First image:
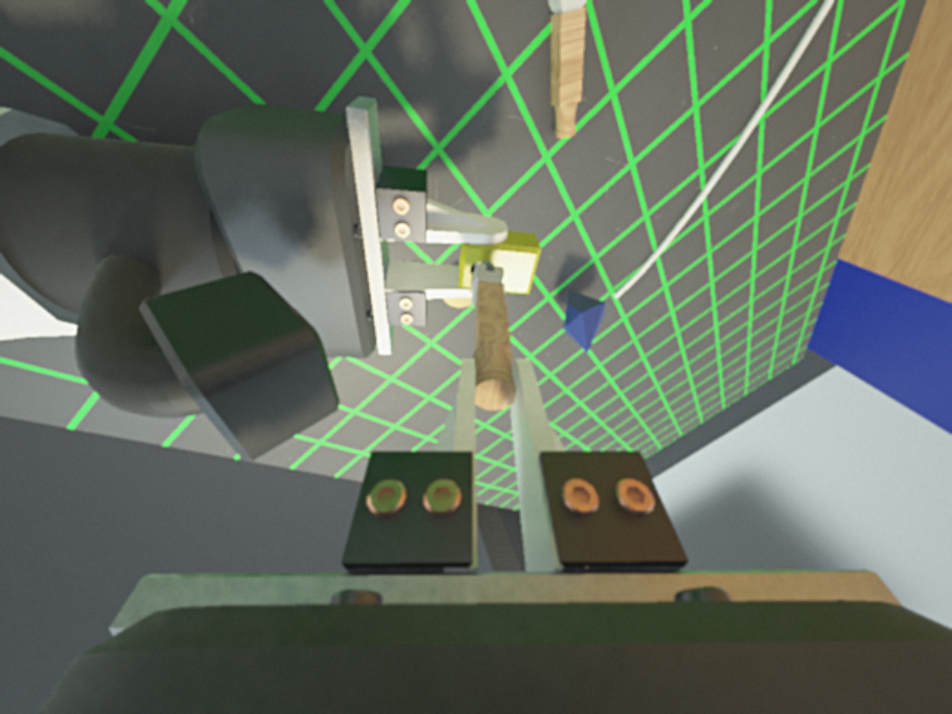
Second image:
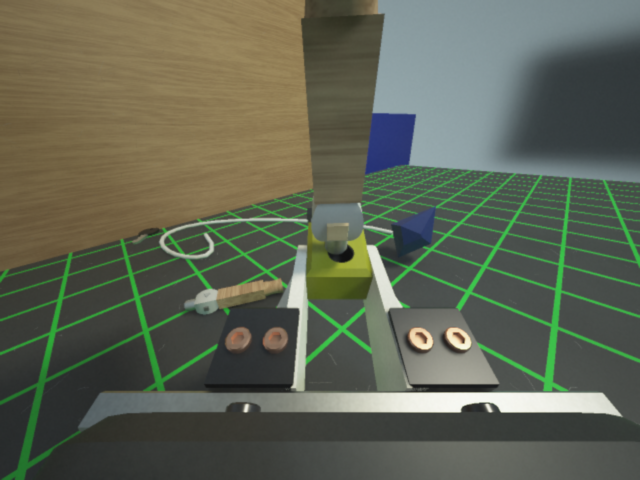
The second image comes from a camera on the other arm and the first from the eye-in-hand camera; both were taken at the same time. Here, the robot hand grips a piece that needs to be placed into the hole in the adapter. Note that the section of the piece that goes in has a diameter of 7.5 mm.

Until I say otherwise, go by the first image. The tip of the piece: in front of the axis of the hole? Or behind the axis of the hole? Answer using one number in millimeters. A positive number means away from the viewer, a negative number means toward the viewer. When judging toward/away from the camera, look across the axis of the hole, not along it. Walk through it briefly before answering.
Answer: The first image: leading end at [486, 268], hole at [480, 271]
The second image: leading end at [335, 247], hole at [340, 252]
Let g be the gap along the axis, d the offset away from the first image's camera, and s the offset to the right in the first image
s ≈ 2.4 mm
In the first image it looks -0.9 mm out along the axis: 0.49 g + 0.87 d - 0.02 s = -0.9
In the second image it looks -1.9 mm across the axis (right is positive): 0.94 d - 0.34 s = -1.9
Solving: g = 0.3 mm, d = -1.2 mm
Answer: -1.2

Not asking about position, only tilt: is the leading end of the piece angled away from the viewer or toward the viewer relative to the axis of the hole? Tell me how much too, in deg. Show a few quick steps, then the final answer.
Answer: Leading end at [486, 268]
50 mm back along its center line: [491, 349]
If it were straight, that would be at [493, 354]
The difference has a component of 5.3 px toward the viewer
At about 2.49 px/mm, that's 5.3 / 2.49 = 2.1 mm
Its tail end leans asin(2.1 / 50) = 2° that way, so its leading end points away from the viewer
Answer: Away, 2 degrees
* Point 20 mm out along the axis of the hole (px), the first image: [482, 299]
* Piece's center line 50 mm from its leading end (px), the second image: [339, 49]
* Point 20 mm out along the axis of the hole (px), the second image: [346, 202]
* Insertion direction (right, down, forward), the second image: [0.00, 0.70, 0.72]
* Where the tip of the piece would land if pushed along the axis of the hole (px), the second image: [335, 247]
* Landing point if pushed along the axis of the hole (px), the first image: [486, 268]
